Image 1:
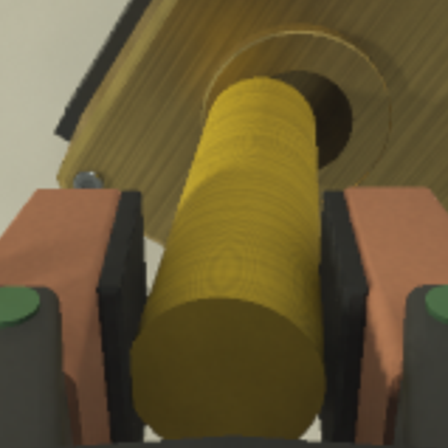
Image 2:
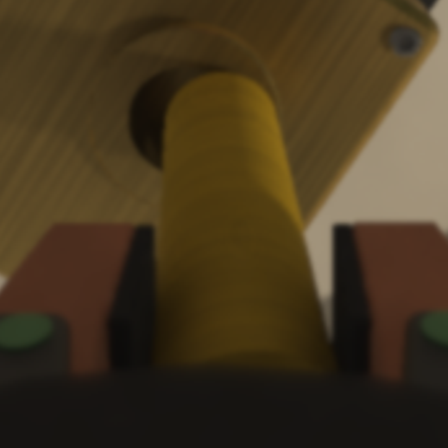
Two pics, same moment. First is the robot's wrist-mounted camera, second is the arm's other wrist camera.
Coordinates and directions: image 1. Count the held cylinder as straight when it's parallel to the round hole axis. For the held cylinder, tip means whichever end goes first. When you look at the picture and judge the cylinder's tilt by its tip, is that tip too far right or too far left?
The tip is too far right.
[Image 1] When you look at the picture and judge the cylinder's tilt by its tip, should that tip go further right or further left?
The tip should go further left.
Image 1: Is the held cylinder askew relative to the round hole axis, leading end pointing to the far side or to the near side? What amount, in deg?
Far side, 4°
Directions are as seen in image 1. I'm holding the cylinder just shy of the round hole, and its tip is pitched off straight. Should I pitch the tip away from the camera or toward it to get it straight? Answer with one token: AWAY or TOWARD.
TOWARD
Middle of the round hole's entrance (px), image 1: (296, 124)
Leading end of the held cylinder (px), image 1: (260, 130)
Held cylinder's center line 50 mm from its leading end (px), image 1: (239, 282)
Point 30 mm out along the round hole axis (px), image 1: (312, 211)
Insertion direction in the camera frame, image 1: [0.00, -0.46, 0.89]
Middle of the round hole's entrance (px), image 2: (185, 122)
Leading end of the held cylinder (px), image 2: (221, 124)
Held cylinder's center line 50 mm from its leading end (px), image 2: (238, 313)
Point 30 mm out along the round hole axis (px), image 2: (165, 200)
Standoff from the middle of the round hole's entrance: 1.9 mm
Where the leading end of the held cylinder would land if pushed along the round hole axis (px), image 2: (221, 120)
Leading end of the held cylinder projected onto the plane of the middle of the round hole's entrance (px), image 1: (260, 125)
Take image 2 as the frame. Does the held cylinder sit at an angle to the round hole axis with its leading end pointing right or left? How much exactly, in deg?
Left, 5°
